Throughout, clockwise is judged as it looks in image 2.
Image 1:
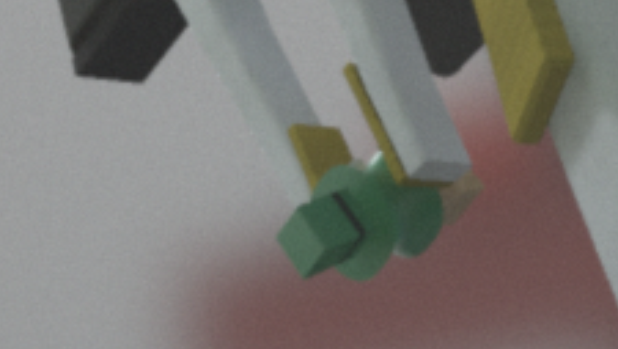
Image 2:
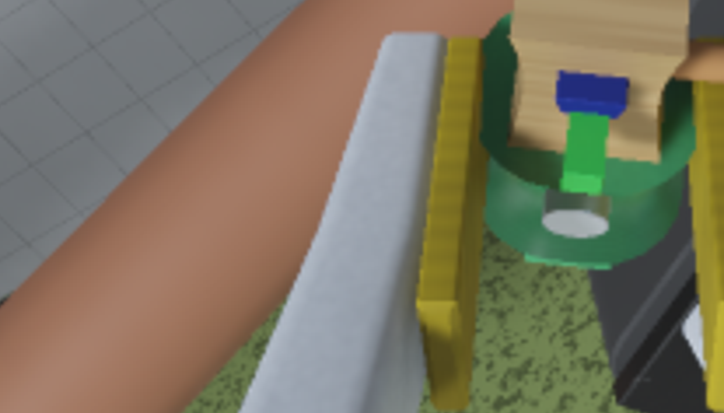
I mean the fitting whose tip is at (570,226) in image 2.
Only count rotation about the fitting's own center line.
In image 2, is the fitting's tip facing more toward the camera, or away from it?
Away
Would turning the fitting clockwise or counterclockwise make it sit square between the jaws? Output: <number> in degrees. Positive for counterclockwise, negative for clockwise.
5
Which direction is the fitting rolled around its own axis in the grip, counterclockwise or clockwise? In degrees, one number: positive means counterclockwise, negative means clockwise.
-5
